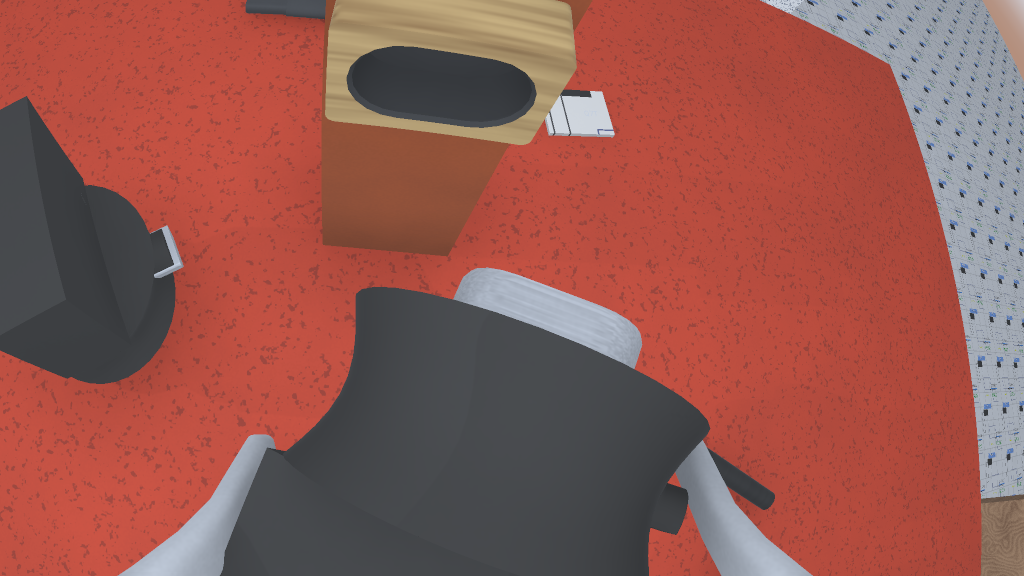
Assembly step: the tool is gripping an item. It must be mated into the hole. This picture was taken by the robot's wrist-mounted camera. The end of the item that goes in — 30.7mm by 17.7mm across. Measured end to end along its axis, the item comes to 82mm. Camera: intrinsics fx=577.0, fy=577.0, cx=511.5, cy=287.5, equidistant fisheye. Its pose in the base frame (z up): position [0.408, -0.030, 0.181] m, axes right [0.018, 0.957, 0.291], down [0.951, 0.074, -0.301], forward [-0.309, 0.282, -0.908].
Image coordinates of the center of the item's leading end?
(553, 307)
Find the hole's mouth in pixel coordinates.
(441, 90)
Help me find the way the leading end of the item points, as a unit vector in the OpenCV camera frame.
[0.36, -0.88, 0.32]
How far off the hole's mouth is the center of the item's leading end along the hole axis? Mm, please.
37.5 mm
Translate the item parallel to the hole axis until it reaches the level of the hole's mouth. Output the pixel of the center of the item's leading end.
(546, 112)
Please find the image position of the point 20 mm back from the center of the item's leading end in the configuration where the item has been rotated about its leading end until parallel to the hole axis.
(557, 433)
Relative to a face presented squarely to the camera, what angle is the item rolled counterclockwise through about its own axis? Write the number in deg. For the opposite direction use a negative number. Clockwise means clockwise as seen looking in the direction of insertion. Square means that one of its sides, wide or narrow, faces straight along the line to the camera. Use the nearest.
1
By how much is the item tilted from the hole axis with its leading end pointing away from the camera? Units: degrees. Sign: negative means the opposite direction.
1
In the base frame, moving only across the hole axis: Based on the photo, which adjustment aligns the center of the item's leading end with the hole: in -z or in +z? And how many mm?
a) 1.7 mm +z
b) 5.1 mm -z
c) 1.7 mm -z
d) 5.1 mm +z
a
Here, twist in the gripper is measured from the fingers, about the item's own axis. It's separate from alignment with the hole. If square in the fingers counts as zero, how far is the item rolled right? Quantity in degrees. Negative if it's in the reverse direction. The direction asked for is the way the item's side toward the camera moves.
0
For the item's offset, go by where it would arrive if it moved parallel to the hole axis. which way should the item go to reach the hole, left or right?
left
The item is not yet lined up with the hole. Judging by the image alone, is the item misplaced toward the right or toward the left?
Toward the right
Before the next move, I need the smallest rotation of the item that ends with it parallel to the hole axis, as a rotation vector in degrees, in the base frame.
[0, -5, 21]
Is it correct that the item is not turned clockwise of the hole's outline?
Yes
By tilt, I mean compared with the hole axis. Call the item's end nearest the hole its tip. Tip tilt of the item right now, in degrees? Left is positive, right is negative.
-22°
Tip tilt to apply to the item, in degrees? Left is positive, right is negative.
+22°
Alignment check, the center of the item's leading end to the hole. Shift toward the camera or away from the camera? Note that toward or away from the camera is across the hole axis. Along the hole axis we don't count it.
toward
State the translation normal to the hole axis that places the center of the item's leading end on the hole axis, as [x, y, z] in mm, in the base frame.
[-0.2, -19.9, 1.7]
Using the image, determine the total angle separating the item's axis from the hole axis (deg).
22
